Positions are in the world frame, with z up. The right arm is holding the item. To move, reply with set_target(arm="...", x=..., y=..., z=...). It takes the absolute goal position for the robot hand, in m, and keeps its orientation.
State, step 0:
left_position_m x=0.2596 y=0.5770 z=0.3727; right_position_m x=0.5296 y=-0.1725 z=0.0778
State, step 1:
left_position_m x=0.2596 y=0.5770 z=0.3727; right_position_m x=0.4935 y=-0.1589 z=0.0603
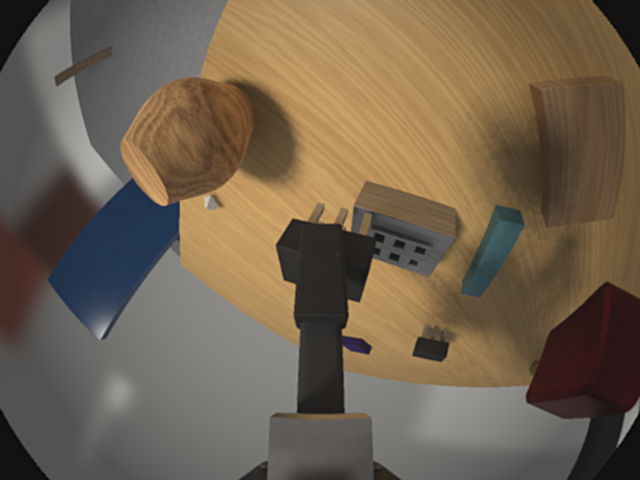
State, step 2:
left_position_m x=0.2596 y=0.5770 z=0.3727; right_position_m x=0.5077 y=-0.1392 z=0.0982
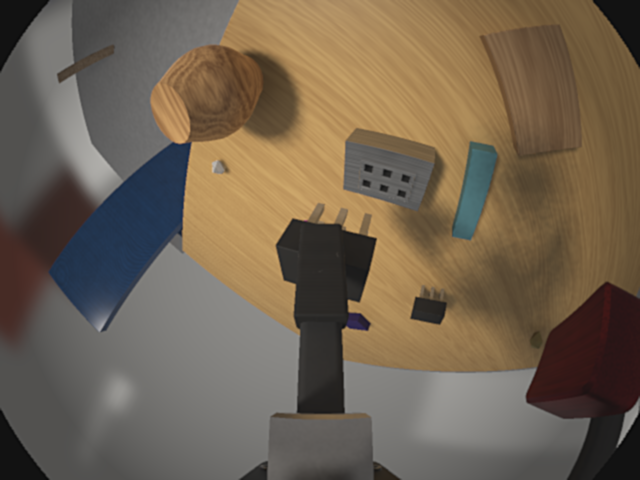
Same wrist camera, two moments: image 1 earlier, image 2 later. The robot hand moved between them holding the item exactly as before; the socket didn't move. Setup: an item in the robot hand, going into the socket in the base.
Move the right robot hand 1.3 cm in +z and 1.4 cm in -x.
set_target(arm="right", x=0.4937, y=-0.1392, z=0.1112)
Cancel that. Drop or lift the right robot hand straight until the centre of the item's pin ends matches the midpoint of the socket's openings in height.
set_target(arm="right", x=0.5077, y=-0.1392, z=0.0567)
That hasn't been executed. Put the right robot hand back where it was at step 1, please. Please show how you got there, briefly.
Now at x=0.5077 y=-0.1392 z=0.0982
Move by x=-0.0142 y=-0.0197 z=-0.0379
x: 0.5077 - 0.0142 = 0.4935
y: -0.1392 - 0.0197 = -0.1589
z: 0.0982 - 0.0379 = 0.0603
Final answer: set_target(arm="right", x=0.4935, y=-0.1589, z=0.0603)
